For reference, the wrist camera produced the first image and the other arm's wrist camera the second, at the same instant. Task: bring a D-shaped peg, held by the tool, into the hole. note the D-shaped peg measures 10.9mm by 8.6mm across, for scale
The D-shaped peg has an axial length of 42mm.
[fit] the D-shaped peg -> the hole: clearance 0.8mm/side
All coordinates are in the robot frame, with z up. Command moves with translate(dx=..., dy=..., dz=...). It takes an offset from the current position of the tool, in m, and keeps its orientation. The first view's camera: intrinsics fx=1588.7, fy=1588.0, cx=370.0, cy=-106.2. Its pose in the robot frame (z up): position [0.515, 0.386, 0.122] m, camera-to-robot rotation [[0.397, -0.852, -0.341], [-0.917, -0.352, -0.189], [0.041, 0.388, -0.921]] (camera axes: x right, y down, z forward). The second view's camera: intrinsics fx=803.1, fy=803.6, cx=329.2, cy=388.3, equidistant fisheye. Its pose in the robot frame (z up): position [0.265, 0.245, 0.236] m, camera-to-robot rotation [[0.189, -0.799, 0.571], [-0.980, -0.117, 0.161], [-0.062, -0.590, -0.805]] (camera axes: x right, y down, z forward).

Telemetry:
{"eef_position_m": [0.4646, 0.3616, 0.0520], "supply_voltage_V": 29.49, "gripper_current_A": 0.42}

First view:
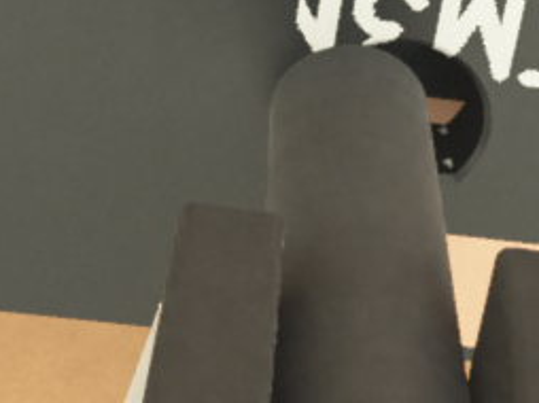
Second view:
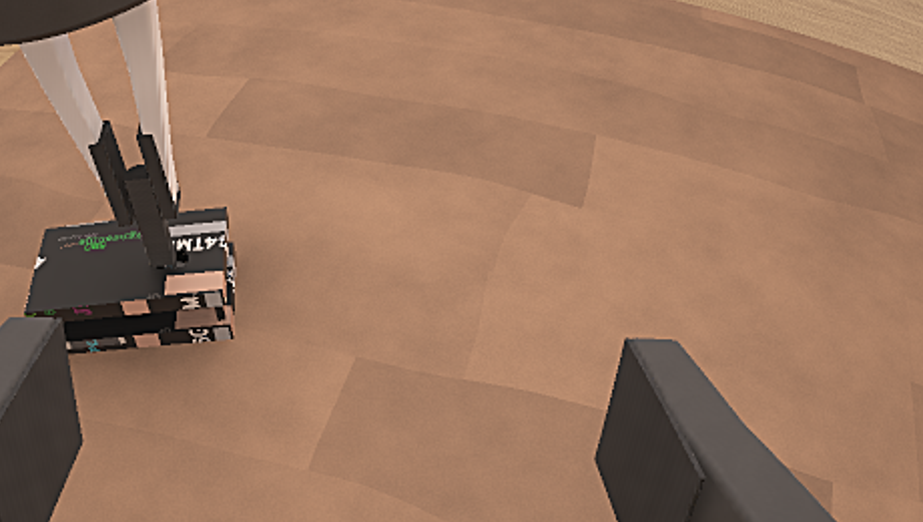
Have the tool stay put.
translate(dx=0.0000, dy=0.0000, dz=0.0000)

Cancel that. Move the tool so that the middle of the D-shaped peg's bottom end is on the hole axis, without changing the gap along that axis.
translate(dx=0.0005, dy=-0.0033, dz=0.0000)
